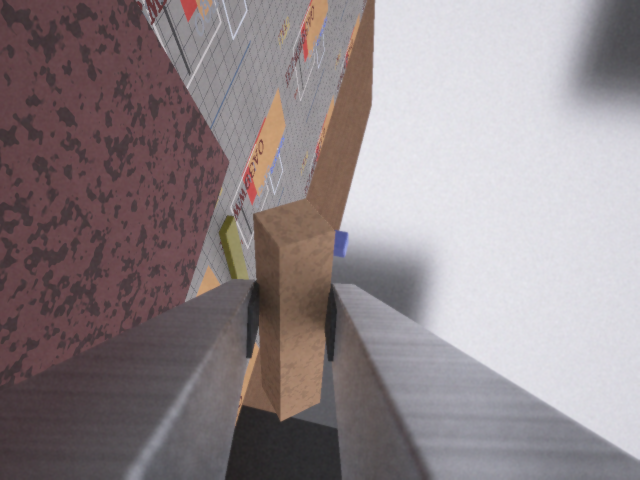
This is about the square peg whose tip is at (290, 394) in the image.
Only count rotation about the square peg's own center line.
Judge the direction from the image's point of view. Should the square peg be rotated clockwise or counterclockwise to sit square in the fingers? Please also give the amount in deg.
clockwise, 29 degrees

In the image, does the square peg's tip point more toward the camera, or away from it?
away

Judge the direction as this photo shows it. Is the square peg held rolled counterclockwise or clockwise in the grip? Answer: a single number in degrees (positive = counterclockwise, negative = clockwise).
29

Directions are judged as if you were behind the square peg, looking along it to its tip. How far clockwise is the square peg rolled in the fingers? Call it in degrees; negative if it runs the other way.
-29
